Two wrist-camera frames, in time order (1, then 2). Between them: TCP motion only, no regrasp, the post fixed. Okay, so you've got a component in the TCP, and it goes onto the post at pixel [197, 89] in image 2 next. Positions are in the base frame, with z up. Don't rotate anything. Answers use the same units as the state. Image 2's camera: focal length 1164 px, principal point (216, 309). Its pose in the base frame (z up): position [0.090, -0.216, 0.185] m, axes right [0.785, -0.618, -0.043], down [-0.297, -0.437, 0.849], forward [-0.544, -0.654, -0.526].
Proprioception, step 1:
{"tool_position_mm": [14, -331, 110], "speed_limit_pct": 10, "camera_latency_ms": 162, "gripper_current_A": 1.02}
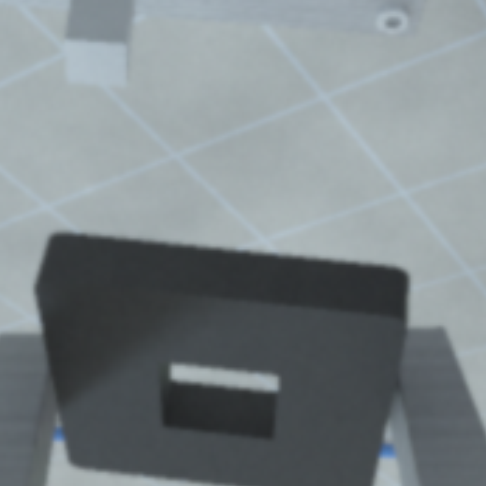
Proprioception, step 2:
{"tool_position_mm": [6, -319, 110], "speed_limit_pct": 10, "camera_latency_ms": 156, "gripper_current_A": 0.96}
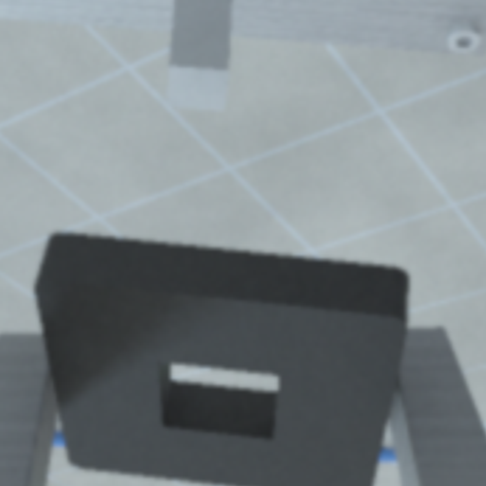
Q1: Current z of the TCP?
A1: 110

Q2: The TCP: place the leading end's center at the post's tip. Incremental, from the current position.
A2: [-3, 5, -43]

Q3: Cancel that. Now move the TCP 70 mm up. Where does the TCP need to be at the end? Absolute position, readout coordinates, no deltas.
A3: [6, -319, 180]
